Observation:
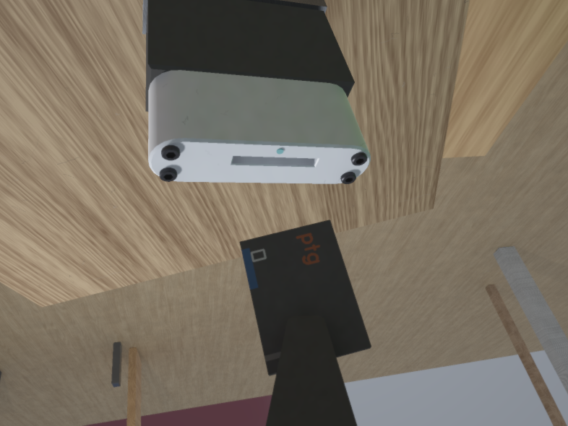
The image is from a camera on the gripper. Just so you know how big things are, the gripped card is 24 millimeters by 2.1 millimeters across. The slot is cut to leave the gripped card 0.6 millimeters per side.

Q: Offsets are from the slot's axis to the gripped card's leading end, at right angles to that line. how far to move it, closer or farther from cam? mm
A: closer, 1.0 mm
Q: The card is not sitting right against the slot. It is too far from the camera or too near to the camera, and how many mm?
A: Too far from the camera, by 1.0 mm.
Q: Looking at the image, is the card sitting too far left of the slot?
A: Yes
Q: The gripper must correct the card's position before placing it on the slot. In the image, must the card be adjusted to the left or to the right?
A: To the right
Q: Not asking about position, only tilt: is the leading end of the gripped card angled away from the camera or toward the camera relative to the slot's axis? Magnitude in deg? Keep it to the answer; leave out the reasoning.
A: toward, 10°
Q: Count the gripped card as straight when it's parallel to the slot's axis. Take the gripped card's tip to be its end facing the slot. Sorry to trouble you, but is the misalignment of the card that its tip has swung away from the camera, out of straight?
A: No
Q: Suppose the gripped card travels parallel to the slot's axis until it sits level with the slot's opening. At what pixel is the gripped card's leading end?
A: (270, 165)
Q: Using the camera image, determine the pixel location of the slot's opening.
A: (275, 161)
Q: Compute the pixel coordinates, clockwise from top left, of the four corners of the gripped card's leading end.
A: (239, 241), (330, 219), (329, 222), (240, 244)
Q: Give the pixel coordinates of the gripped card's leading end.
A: (285, 231)
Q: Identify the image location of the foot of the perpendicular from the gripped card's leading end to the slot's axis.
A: (291, 228)
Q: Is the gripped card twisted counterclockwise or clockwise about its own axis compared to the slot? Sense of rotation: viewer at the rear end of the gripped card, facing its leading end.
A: counterclockwise
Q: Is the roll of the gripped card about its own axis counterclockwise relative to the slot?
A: yes
